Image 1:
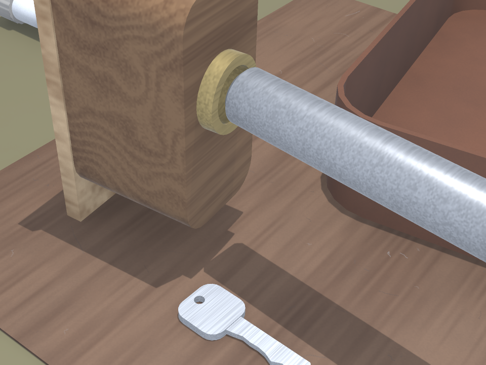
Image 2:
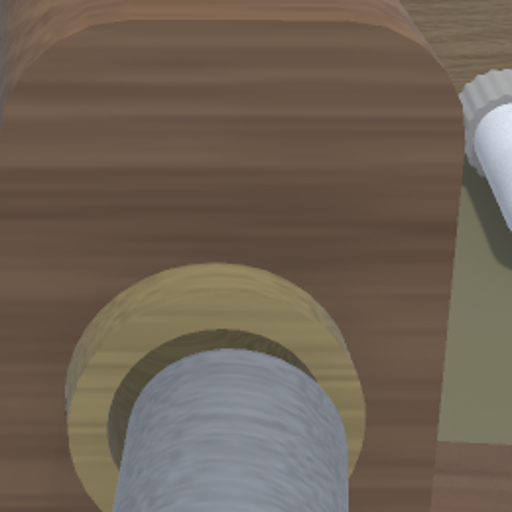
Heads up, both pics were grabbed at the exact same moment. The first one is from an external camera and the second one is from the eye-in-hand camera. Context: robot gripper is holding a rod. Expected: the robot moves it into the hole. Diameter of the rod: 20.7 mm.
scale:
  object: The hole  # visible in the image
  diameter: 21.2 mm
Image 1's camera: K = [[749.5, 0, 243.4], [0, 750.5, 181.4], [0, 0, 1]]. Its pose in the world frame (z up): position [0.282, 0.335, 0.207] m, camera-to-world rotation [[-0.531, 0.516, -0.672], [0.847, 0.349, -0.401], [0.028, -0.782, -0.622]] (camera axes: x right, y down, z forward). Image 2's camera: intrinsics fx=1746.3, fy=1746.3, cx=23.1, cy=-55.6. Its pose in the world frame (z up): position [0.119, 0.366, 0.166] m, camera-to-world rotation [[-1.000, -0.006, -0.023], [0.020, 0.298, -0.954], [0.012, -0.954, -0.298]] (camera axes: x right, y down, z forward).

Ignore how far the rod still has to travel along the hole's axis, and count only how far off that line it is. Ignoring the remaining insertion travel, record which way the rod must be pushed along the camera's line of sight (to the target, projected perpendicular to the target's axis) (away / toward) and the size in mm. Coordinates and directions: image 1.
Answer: Toward, 1 mm

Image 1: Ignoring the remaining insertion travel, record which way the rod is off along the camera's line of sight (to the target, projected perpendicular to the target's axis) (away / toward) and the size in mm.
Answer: Away, 1 mm

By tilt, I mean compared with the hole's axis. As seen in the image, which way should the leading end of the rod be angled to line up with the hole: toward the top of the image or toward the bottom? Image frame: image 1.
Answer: bottom

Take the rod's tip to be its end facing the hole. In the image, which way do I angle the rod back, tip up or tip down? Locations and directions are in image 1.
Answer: Tip down

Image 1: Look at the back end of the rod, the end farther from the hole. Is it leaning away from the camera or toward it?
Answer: Toward it
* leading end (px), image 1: (241, 93)
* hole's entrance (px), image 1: (235, 95)
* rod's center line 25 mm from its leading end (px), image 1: (298, 123)
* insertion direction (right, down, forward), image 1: [-0.85, -0.35, 0.40]
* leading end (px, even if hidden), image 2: (237, 433)
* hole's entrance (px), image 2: (216, 426)
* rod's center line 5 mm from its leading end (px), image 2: (234, 464)
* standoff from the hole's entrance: 2 mm
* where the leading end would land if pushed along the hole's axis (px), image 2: (234, 424)
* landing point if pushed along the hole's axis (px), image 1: (237, 92)

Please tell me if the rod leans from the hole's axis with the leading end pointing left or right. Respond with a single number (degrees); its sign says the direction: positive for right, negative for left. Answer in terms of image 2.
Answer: 10.0

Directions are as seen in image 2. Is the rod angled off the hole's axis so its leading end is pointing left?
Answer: no
